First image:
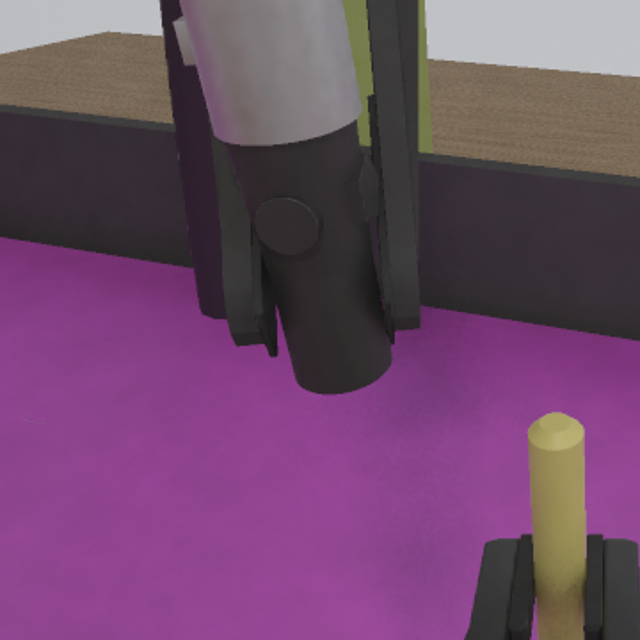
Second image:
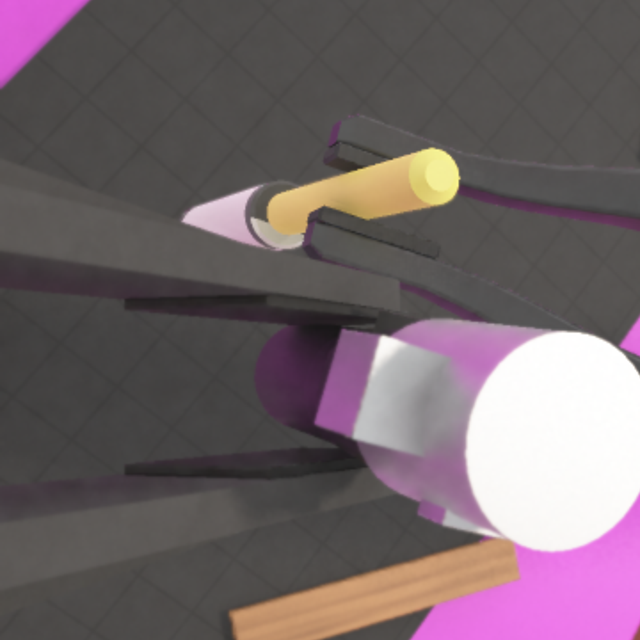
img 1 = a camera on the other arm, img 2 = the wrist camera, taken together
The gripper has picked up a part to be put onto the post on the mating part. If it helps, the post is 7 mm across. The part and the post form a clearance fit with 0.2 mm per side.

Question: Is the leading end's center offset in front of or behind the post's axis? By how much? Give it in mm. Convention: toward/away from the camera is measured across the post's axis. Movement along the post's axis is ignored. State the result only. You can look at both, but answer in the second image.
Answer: 20.9 mm in front
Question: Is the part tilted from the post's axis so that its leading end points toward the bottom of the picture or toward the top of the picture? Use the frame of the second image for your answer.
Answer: Up
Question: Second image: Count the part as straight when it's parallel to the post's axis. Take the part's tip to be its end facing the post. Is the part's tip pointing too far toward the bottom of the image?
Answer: No
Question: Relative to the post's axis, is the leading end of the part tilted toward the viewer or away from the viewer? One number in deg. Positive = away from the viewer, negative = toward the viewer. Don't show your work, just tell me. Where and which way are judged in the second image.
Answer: +0.9
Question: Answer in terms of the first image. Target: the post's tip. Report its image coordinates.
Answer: x=555, y=422
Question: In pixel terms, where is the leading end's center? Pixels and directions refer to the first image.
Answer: x=344, y=367
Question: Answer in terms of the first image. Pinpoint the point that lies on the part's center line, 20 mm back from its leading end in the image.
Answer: x=314, y=233
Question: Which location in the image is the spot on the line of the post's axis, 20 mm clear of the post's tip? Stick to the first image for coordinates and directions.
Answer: x=550, y=281
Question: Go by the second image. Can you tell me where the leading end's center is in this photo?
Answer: x=307, y=375
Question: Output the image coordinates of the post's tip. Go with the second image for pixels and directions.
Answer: x=439, y=175
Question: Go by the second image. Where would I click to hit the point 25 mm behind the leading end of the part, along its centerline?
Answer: x=394, y=398
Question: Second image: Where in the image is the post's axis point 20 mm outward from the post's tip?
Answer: x=521, y=154
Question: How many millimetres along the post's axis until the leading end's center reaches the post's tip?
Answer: 0.9 mm
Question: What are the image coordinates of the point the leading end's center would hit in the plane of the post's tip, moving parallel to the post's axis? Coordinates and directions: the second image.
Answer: x=304, y=375
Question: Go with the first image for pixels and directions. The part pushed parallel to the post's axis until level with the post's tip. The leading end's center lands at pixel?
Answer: x=345, y=373
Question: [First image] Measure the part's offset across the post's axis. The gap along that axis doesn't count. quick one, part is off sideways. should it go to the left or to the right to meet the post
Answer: to the right
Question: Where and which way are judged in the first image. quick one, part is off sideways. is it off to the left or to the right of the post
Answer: to the left
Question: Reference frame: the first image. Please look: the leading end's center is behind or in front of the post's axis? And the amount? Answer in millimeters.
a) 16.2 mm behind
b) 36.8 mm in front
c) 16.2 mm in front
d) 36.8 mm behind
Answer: a
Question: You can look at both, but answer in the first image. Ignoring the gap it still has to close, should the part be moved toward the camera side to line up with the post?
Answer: Yes
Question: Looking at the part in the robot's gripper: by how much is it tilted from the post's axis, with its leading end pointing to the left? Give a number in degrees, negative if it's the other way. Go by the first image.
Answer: -3.4
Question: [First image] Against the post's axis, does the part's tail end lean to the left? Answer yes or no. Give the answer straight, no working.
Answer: Yes
